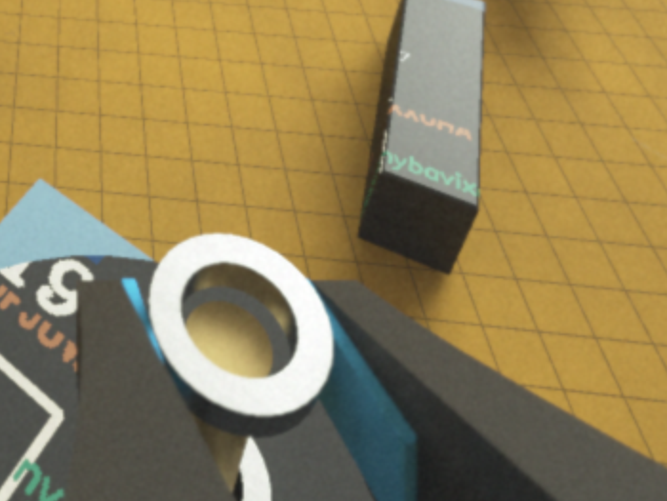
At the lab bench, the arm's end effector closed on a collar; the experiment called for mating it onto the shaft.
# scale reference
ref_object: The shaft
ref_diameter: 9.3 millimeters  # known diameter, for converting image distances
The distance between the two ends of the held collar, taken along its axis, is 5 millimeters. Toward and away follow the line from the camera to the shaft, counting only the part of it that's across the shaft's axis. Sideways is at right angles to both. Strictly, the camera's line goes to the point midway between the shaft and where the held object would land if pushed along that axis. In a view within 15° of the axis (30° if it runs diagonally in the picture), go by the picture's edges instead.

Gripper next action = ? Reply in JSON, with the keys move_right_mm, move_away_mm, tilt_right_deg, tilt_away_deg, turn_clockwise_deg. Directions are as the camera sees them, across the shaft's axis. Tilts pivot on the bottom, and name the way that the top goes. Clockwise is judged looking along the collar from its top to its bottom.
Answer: {"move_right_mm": -0.3, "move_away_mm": -0.2, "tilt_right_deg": 0, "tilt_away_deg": 0, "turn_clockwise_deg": 0}

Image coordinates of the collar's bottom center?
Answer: [232, 342]

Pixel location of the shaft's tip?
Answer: [228, 343]

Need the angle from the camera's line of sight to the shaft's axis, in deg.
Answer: 31°

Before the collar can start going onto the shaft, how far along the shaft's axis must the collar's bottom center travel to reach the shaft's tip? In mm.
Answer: 0.2 mm

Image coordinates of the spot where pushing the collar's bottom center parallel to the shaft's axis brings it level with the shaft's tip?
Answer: [231, 343]

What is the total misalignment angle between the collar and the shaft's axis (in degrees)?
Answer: 0°
